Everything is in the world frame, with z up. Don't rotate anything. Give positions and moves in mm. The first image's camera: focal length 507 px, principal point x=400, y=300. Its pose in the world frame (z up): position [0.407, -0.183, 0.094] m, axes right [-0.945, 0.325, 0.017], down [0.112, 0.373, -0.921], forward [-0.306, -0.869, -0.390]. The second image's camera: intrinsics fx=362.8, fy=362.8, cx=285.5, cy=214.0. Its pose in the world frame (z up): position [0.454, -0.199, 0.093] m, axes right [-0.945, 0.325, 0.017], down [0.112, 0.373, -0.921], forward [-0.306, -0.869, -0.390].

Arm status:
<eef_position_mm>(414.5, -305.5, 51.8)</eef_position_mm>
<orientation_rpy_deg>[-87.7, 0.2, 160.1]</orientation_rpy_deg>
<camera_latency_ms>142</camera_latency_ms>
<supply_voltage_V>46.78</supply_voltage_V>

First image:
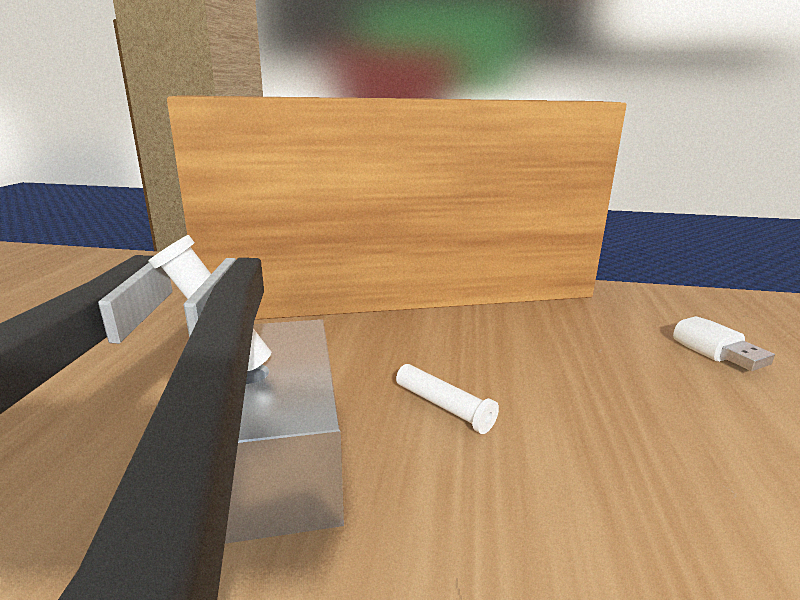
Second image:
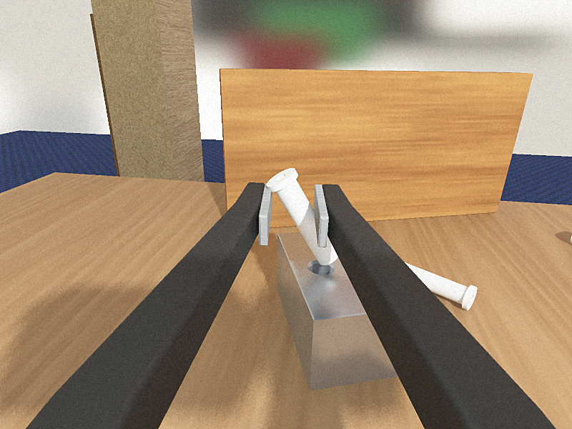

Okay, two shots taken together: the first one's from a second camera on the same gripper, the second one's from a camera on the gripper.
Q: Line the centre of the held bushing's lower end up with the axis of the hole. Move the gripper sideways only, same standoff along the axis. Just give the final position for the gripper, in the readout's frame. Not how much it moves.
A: (417.1, -305.9, 51.8)
